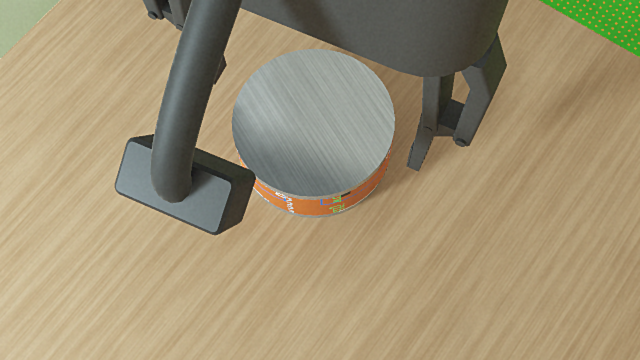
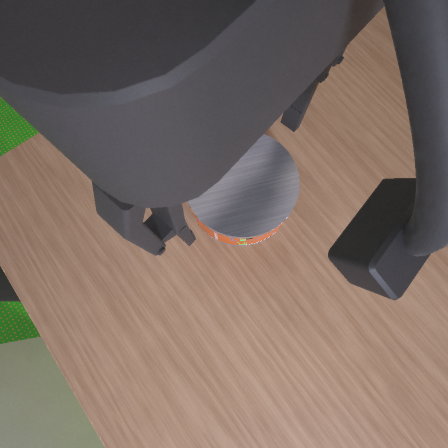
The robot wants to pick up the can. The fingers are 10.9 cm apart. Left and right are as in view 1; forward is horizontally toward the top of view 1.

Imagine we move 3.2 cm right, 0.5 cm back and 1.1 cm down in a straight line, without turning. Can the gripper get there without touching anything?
No
